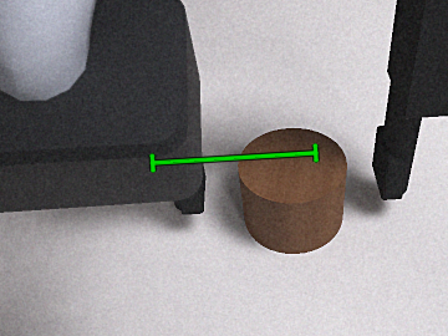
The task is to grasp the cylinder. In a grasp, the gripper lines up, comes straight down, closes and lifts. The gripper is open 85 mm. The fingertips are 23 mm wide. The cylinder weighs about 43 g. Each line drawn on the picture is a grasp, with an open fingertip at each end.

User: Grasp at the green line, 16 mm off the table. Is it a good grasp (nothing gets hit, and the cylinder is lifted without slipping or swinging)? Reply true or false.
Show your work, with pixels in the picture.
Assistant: Open fingertips: [152, 163] and [315, 152]
Way in: a finger hits the cylinder at [321, 140].
Answer: false
